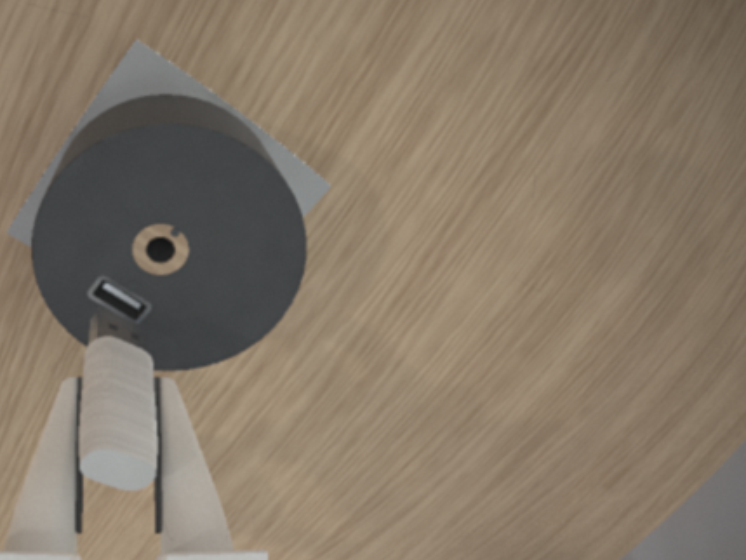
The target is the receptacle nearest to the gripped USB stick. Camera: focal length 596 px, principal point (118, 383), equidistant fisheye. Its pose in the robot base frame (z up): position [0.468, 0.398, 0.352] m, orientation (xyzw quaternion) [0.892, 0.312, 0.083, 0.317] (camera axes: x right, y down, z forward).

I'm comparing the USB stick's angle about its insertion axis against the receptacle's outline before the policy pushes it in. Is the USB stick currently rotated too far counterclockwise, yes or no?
Yes.
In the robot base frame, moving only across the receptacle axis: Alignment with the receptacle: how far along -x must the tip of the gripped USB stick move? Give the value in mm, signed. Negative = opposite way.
1
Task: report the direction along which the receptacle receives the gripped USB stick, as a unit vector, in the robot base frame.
[0.00, 0.00, -1.00]
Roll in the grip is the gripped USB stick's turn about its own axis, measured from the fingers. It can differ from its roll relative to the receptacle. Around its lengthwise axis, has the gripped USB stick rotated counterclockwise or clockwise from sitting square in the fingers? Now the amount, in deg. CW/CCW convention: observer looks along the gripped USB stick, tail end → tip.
Clockwise, 28°
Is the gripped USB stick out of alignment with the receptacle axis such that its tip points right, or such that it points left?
Left
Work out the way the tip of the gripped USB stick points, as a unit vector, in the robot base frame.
[-0.08, 0.02, -1.00]
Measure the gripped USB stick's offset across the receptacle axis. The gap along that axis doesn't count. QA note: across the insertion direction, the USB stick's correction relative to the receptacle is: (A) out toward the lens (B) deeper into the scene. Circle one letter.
A
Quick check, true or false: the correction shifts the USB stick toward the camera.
True
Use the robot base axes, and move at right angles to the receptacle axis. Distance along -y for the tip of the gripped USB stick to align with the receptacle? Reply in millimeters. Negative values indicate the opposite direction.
-2
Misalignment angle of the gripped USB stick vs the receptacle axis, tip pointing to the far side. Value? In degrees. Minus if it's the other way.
-4
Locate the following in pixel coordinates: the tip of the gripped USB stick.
(118, 323)
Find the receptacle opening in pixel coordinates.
(119, 300)
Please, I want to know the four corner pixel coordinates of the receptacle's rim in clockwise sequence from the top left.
(103, 278), (148, 306), (135, 321), (91, 294)
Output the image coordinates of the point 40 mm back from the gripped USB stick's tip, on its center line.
(118, 462)
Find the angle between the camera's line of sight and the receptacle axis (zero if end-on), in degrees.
30°
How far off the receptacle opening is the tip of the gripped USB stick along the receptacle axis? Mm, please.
7 mm
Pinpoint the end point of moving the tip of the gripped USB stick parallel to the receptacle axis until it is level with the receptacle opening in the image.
(120, 307)
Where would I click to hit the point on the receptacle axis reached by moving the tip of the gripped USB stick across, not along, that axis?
(118, 315)
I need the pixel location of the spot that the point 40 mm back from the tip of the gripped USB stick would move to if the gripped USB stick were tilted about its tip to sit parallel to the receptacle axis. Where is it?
(107, 451)
